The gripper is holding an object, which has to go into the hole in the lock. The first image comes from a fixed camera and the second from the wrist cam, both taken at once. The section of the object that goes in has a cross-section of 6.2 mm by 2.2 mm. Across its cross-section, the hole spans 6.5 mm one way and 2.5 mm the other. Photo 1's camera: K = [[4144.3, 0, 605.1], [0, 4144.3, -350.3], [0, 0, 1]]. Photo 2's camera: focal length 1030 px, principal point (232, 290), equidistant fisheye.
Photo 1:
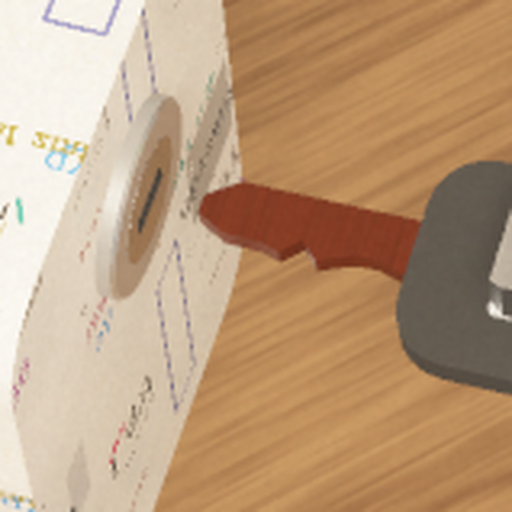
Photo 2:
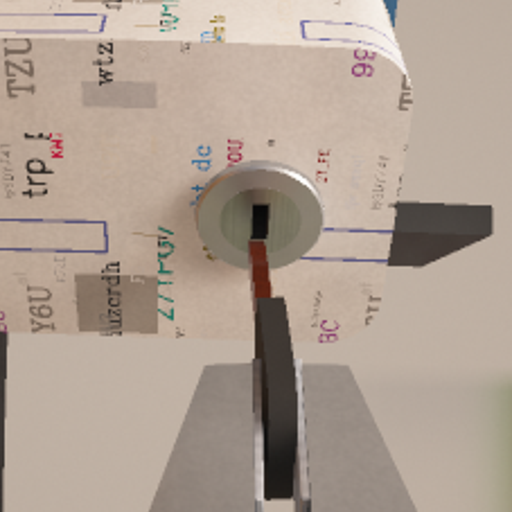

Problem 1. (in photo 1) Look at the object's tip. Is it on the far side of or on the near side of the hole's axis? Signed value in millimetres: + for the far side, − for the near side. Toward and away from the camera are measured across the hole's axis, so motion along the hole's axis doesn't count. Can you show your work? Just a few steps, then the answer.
Photo 1: leading end at (202, 208), hole at (149, 199)
Photo 2: leading end at (255, 245), hole at (260, 221)
Let g be the gap along the axis, d the offset away from photo 1's camera, and s the offset downward in photo 1
s ≈ -0.4 mm
In photo 1 it looks 4.9 mm out along the axis: 0.98 g + 0.22 d = 4.9
In photo 2 it looks -0.8 mm across the axis (right is positive): -0.93 d - 0.36 s = -0.8
Solving: g = 4.8 mm, d = 1.0 mm
Final answer: 1.0

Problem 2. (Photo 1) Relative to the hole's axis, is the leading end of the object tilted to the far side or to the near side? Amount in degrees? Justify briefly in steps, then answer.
If it were straight, the object would be seen about 78° from end-on
It's seen about 75° from end-on
Its rear end leans 78 - 75 = 3° to the near side, so its leading end points to the far side
Final answer: far side, 3°

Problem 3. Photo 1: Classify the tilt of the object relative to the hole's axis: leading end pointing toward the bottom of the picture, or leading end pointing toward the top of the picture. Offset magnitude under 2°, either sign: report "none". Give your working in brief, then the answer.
Leading end at (202, 208)
20 mm back along its center line: (409, 255)
If it were straight, that would be at (409, 261)
The difference has a component of 5.9 px toward the top of the picture
At about 11.04 px/mm, that's 5.9 / 11.04 = 0.5 mm
Its rear end leans asin(0.5 / 20) = 1° that way, so its leading end points toward the bottom of the picture
Final answer: none

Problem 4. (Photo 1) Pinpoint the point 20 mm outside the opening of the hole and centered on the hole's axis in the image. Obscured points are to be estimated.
(356, 252)

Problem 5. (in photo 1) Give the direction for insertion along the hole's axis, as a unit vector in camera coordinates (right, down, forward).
[-0.96, -0.22, 0.14]

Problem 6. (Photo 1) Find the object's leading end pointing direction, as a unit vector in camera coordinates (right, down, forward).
[-0.96, -0.19, 0.19]

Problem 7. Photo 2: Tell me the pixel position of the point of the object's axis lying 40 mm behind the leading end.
(280, 454)

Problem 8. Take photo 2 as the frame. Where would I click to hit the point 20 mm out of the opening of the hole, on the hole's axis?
(263, 309)

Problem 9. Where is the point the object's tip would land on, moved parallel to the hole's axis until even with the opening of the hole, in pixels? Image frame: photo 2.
(255, 225)

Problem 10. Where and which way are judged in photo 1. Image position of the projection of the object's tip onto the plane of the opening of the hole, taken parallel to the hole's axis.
(152, 196)
